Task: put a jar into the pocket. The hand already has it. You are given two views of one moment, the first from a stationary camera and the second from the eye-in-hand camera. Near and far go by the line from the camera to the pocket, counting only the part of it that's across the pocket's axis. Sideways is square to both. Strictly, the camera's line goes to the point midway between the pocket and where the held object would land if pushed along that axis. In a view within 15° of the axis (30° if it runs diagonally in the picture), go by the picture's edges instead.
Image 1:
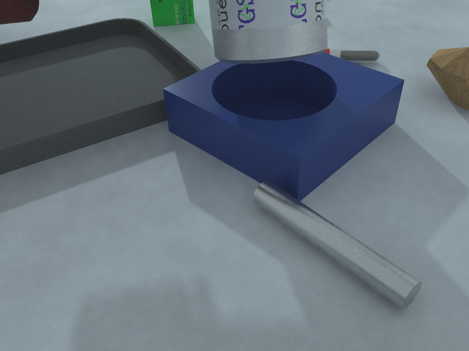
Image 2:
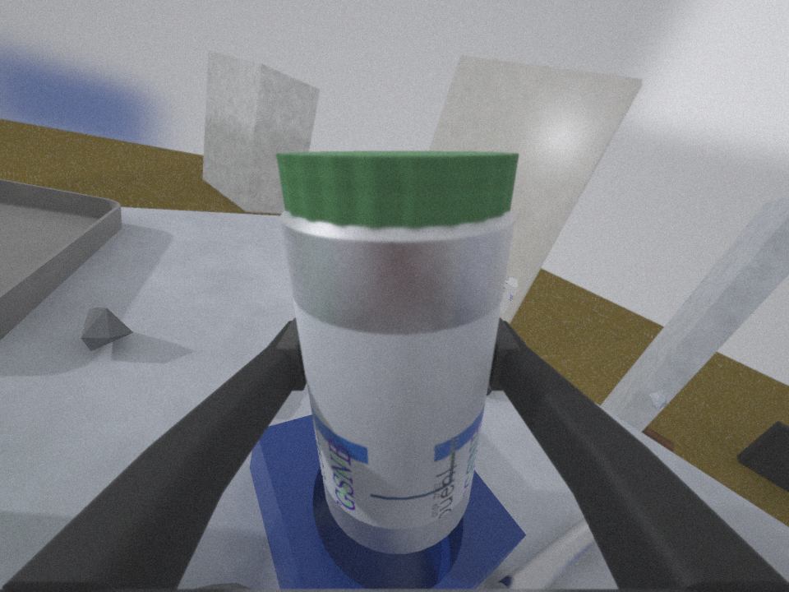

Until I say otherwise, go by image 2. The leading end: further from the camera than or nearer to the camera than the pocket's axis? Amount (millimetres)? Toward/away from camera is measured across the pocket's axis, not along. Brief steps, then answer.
Image 2: leading end at (397, 472), pocket at (390, 495)
Image 1: leading end at (270, 54), pocket at (273, 86)
Let g be the gap along the axis, d the offset away from image 2's camera, and s the offset to the right in image 2
s ≈ -1.8 mm
In image 2 it looks 8.5 mm out along the axis: 0.57 g + 0.82 d + 0.01 s = 8.5
In image 1 it looks 16.9 mm out along the axis: 0.88 g - 0.07 d - 0.48 s = 16.9
Solving: g = 18.1 mm, d = -2.2 mm
Final answer: Nearer, 2.2 mm
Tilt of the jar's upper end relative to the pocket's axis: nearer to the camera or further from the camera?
Nearer
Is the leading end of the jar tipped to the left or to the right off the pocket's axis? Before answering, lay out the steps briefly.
Leading end at (397, 472)
50 mm back along its center line: (397, 378)
If it were straight, that would be at (441, 383)
The difference has a component of 40.1 px to the left
At about 2.9 px/mm, that's 40.1 / 2.9 = 13.8 mm
Its upper end leans asin(13.8 / 50) = 16° that way, so its leading end points to the right
Final answer: Right
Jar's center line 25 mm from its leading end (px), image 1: (267, 4)
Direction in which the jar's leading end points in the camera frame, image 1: [0.09, 0.92, 0.38]
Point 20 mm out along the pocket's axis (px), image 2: (405, 467)
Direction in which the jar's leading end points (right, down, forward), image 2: [0.00, 0.90, 0.44]
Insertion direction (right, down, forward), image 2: [-0.31, 0.86, 0.41]
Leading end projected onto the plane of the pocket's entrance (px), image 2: (385, 497)
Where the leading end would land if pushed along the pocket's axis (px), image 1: (270, 84)
